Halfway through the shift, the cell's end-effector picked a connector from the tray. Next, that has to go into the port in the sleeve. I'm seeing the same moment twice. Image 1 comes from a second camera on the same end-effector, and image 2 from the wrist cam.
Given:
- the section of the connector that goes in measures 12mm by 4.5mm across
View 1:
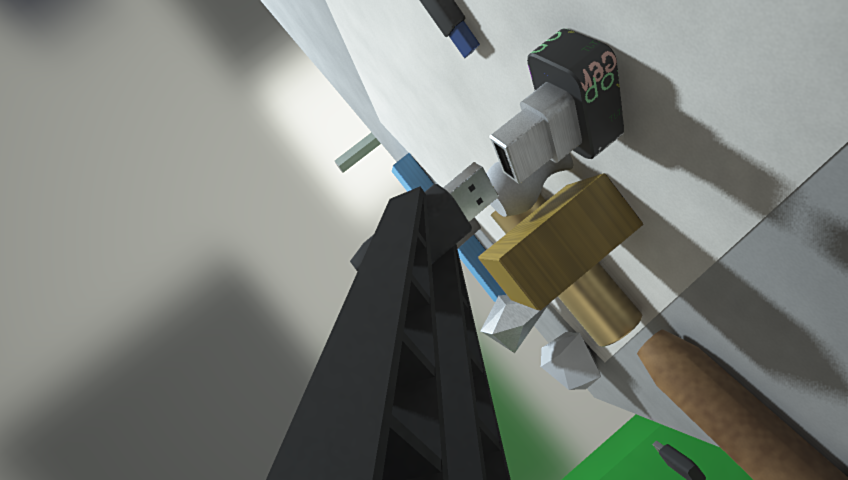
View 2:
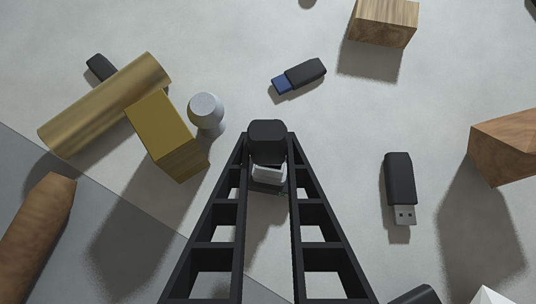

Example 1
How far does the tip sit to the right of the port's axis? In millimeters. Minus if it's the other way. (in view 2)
-0.6

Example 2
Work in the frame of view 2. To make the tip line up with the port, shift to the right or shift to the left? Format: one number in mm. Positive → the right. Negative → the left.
0.6

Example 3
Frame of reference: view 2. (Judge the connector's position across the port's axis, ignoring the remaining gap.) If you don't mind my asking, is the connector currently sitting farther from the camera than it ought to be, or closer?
closer

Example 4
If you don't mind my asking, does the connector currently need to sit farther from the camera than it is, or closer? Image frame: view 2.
farther

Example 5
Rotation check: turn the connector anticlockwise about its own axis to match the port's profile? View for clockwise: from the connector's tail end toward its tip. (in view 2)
No

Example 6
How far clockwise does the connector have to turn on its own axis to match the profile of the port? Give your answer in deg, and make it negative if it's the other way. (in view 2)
10.6

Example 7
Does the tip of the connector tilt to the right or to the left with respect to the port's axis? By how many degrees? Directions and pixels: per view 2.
1.2° right

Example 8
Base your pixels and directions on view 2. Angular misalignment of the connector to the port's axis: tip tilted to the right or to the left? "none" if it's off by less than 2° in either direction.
none
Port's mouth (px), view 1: [504, 160]
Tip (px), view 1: [486, 179]
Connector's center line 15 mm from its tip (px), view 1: [446, 213]
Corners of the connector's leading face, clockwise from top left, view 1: [473, 161], [482, 166], [499, 196], [490, 191]
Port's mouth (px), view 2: [270, 163]
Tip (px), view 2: [268, 161]
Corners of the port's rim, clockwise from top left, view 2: [259, 157], [282, 161], [280, 170], [257, 165]
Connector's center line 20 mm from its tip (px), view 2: [268, 149]
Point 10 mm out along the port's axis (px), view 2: [270, 158]
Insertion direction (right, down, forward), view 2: [0.00, 0.31, 0.95]
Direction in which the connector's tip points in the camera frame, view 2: [0.02, 0.30, 0.95]
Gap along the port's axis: 7.3 mm
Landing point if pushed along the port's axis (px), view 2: [268, 165]
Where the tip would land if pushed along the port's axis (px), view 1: [506, 163]
